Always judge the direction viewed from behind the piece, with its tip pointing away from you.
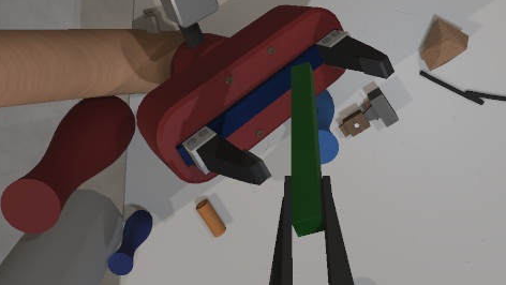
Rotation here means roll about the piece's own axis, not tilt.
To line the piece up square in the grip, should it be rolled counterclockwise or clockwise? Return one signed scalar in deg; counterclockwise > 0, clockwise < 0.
-18.7

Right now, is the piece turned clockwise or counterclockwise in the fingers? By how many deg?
18.7° counterclockwise

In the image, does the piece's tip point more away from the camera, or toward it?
away
